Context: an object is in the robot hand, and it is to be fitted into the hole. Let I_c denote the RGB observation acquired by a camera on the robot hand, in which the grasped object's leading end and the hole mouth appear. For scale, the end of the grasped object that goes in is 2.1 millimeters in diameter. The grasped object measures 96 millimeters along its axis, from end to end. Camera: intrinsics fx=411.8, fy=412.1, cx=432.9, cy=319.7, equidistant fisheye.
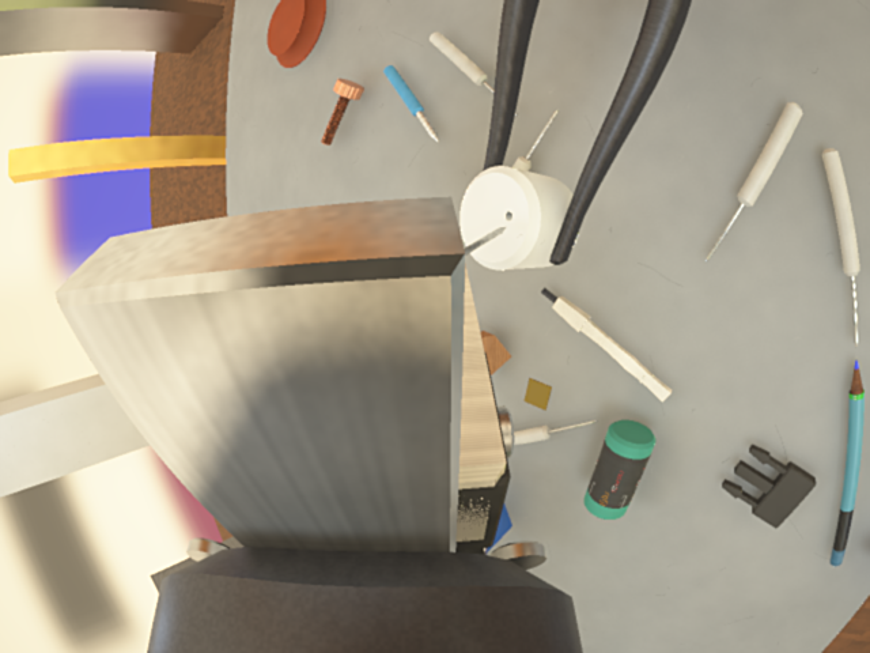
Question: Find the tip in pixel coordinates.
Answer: [505, 227]

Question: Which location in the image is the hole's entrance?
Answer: [508, 216]

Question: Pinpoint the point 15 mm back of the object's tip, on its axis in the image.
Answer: [476, 244]

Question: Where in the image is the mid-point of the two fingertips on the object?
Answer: [391, 287]

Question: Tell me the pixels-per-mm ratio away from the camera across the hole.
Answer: 2.6

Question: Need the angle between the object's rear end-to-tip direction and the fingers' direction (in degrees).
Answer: 44

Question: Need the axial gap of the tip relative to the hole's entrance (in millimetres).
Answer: 1.4

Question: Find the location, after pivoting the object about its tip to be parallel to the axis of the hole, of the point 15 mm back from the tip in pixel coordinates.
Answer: [471, 225]

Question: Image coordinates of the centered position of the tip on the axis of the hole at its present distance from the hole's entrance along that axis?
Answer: [505, 215]

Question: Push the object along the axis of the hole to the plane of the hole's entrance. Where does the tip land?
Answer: [508, 227]
